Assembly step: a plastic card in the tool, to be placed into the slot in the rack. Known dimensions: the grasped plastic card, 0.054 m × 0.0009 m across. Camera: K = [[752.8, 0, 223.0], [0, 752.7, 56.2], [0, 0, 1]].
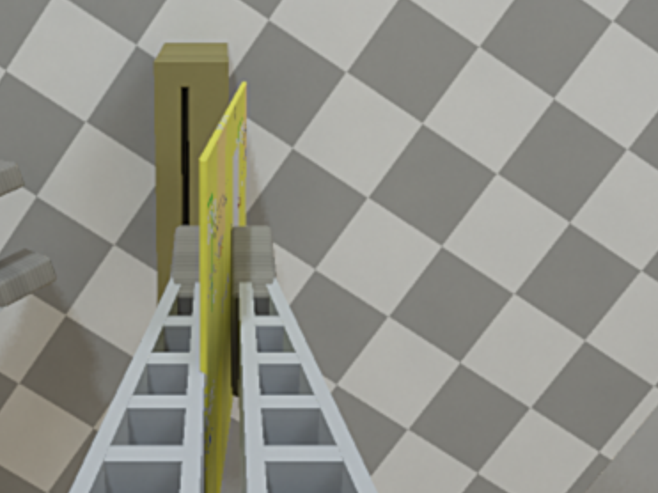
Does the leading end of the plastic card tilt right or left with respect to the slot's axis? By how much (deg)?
5 deg right
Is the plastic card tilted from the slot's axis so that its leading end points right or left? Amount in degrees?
5 deg right
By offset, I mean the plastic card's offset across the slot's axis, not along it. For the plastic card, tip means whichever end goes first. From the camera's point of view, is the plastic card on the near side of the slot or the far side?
The near side.
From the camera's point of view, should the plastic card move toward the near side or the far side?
Toward the far side.
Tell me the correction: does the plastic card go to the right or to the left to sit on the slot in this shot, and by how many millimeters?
To the left, 14 millimeters
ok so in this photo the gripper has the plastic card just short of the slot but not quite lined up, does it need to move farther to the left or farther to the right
farther to the left
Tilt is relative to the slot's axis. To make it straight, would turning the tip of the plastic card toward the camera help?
Yes
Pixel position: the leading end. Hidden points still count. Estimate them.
(244, 197)
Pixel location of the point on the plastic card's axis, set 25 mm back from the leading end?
(236, 229)
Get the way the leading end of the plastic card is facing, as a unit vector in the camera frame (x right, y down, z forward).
[0.08, -0.07, 0.99]
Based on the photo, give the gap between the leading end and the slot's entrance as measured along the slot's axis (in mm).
20
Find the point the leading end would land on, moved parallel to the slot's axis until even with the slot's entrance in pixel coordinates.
(241, 170)
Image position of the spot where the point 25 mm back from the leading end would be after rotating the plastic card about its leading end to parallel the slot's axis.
(247, 240)
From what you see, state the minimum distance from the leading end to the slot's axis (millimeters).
16
